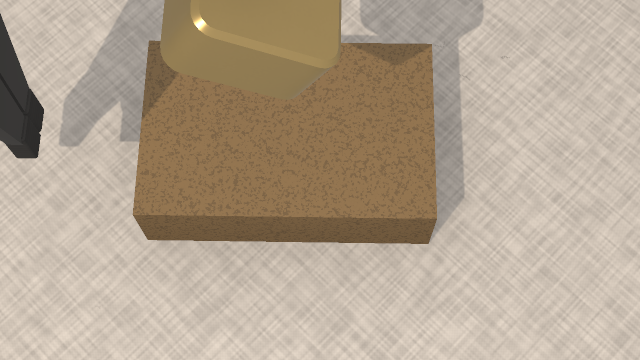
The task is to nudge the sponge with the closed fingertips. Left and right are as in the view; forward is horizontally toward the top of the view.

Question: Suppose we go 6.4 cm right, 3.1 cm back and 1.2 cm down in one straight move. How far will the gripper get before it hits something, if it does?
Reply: About 4.0 cm
